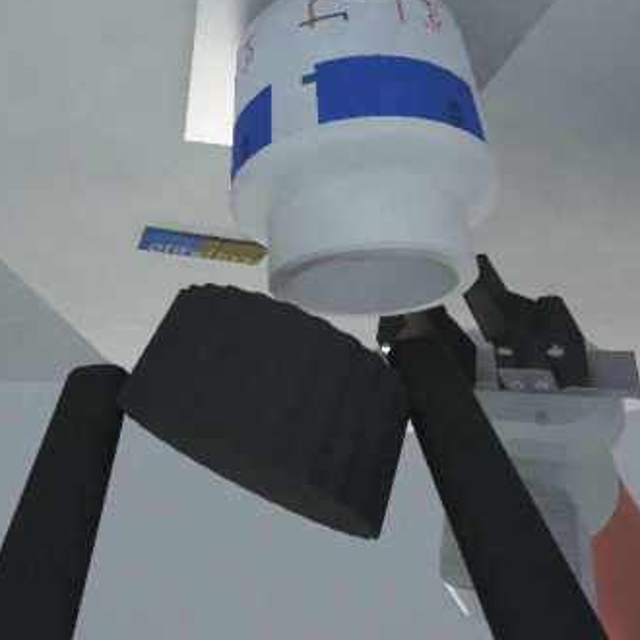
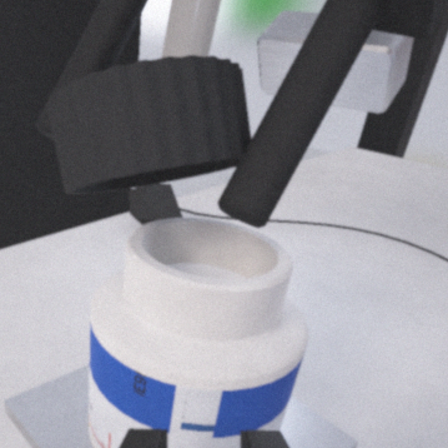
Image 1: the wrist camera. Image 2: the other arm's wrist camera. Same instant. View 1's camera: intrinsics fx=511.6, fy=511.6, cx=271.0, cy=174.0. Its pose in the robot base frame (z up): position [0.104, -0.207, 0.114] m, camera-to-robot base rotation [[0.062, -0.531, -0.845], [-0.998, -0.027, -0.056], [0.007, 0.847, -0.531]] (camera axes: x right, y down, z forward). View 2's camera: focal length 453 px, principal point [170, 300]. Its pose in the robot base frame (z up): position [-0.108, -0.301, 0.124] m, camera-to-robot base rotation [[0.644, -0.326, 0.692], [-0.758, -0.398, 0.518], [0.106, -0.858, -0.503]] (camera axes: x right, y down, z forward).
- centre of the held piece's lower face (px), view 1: [286, 356]
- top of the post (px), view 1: [371, 288]
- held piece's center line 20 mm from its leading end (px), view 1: [246, 452]
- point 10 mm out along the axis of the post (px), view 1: [376, 332]
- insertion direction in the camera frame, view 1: [-0.01, -0.85, 0.53]
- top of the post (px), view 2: [210, 246]
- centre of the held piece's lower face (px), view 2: [159, 177]
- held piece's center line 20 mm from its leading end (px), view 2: [146, 104]
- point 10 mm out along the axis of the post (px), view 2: [215, 212]
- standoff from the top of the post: 14.7 mm
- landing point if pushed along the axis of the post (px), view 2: [154, 226]
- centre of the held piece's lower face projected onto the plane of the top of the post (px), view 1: [285, 289]

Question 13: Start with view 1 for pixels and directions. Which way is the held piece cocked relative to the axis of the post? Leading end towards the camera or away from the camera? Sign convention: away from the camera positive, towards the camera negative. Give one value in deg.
+9

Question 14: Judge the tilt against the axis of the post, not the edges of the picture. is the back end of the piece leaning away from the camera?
no

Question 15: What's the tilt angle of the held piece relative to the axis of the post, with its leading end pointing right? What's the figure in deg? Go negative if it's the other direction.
+23

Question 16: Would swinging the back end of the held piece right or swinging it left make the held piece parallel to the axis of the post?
right

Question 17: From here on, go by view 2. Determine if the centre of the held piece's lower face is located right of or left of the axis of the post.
left

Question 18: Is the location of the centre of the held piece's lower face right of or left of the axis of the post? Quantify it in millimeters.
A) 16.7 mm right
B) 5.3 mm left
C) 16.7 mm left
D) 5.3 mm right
C
